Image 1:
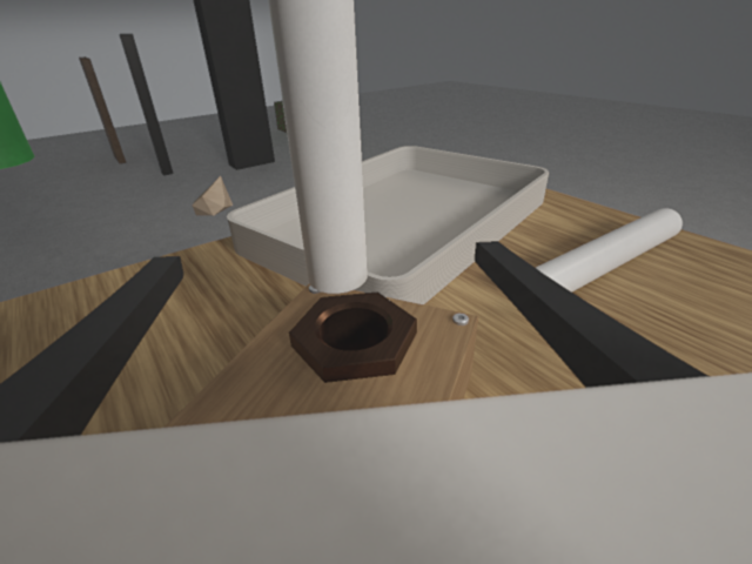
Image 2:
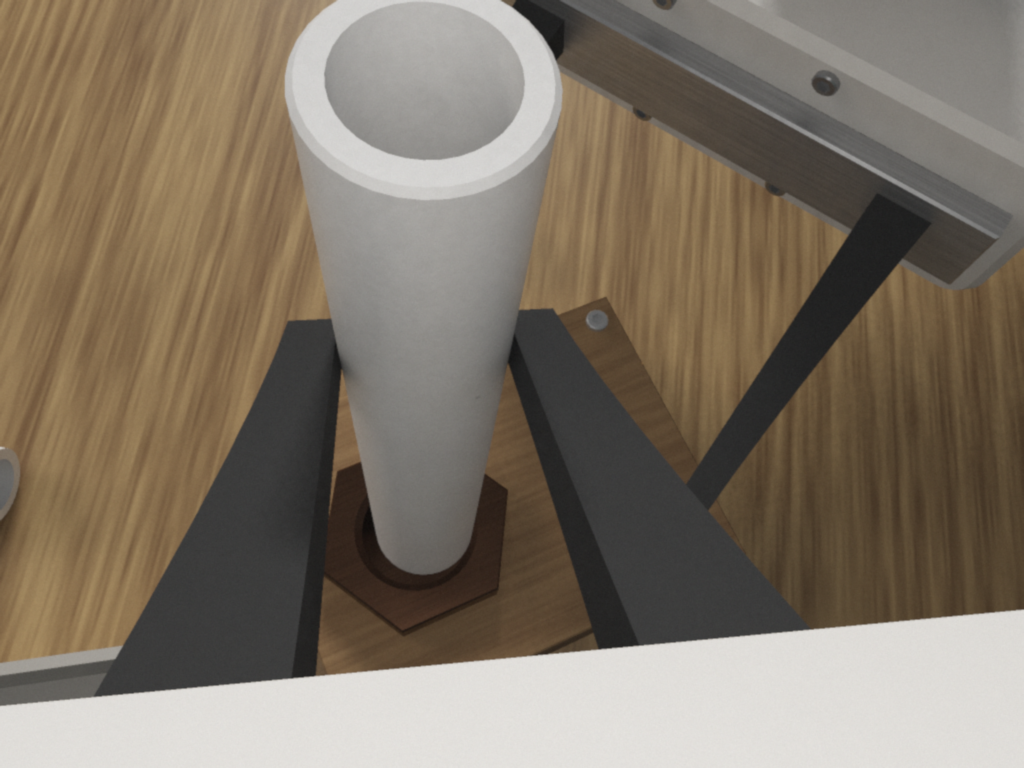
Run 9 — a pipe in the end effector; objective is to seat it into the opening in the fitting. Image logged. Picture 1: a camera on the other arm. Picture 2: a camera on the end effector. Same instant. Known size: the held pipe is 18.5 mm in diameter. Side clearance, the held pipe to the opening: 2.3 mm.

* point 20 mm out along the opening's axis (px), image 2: (414, 505)
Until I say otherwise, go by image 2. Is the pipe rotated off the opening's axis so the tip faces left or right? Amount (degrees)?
left, 1°
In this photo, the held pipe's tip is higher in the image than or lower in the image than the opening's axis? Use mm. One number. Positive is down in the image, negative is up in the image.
4
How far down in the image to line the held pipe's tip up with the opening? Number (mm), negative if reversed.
-4
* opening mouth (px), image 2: (416, 528)
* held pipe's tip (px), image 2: (424, 526)
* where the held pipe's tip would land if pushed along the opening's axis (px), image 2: (425, 546)
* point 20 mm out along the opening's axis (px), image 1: (350, 273)
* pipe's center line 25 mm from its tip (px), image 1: (330, 201)
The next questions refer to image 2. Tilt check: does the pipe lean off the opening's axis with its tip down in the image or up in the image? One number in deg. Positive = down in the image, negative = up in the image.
1
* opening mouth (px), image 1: (353, 324)
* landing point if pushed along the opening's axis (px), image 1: (341, 322)
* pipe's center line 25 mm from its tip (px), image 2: (424, 490)
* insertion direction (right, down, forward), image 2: [-0.08, 0.37, 0.92]
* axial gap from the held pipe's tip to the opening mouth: 18 mm
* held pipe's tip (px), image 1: (337, 276)
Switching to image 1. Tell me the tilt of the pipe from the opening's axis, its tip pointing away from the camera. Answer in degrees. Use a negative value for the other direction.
1
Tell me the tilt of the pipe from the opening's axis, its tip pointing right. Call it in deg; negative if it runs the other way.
0
